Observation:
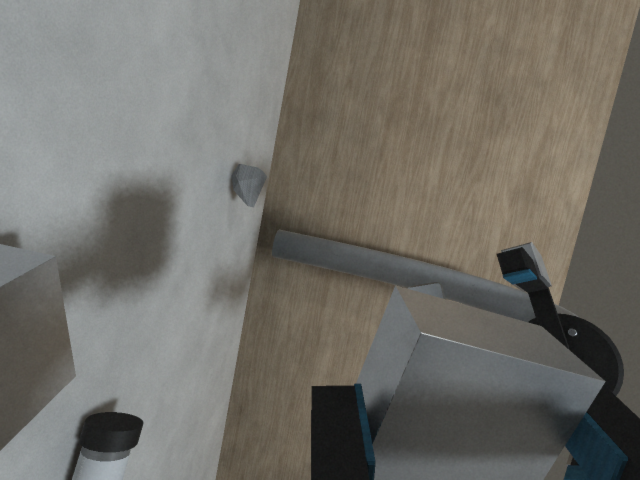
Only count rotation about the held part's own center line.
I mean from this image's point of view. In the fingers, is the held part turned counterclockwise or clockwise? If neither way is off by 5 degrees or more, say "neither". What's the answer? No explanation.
Clockwise

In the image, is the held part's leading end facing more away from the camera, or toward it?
Away
